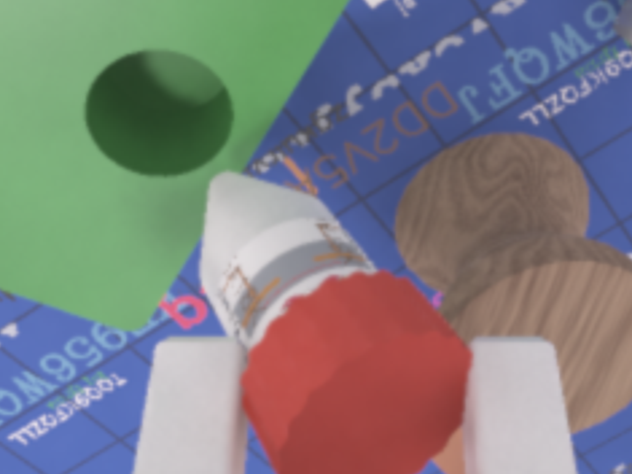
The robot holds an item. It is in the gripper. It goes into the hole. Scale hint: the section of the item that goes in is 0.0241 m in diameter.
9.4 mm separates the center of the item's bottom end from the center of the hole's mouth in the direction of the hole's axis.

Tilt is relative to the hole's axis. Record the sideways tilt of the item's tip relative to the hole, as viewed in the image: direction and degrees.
Left, 20.7°
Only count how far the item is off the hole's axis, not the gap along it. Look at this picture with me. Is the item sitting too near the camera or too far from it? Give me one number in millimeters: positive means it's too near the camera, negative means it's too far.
-8 mm
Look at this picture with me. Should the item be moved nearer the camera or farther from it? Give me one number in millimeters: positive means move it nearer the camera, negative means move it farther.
+8 mm
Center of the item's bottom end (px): [224, 185]
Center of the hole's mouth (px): [160, 115]
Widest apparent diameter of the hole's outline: 149 px
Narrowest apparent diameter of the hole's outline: 127 px
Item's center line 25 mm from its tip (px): [277, 264]
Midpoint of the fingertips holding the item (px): [354, 356]
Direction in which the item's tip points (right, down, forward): [-0.46, -0.43, 0.77]
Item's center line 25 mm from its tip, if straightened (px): [222, 272]
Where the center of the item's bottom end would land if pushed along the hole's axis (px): [225, 158]
